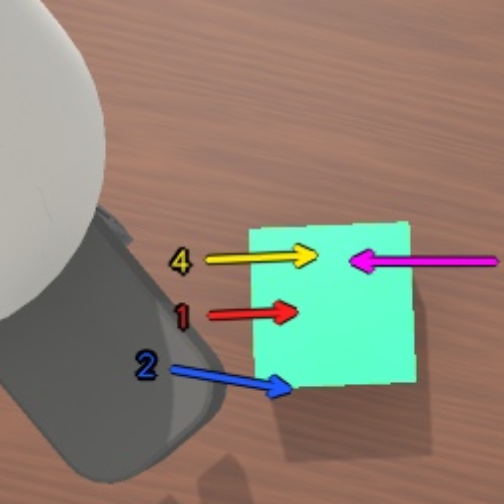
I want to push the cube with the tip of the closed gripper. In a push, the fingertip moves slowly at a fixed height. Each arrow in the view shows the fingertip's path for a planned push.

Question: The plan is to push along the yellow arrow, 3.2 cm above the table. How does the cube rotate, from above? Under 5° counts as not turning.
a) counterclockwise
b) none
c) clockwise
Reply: c
